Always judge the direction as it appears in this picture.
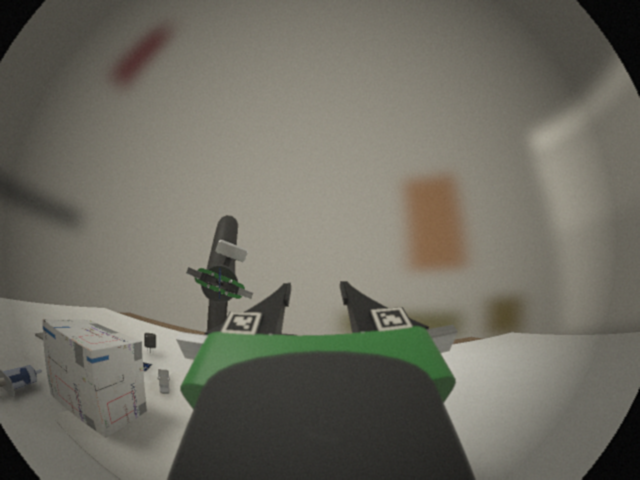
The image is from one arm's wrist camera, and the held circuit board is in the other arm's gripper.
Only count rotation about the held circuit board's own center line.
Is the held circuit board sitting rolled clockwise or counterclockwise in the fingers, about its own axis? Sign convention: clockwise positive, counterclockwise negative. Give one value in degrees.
-20
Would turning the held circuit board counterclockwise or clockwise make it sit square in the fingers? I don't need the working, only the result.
Clockwise
